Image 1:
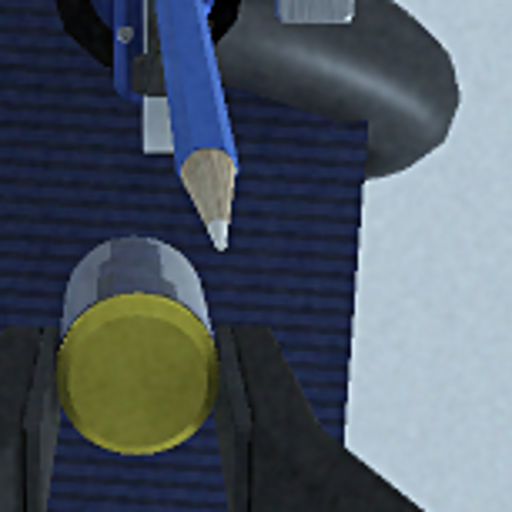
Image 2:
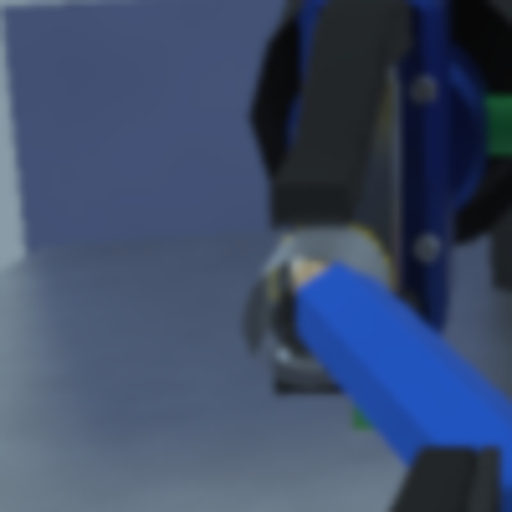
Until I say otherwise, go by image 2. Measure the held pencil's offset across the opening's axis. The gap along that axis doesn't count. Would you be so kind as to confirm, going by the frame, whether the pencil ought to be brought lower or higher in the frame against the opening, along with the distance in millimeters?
Lower, 13.8 mm
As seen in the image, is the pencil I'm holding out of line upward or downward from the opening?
upward
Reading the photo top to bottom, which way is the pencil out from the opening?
Toward the top
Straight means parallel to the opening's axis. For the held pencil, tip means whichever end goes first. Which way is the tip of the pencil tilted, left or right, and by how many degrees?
Left, 19 degrees
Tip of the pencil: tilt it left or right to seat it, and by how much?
Right by 19°
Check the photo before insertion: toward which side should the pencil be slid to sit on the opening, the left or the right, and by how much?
The left, 1.0 mm
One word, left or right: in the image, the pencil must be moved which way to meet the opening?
left
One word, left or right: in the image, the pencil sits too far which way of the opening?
right
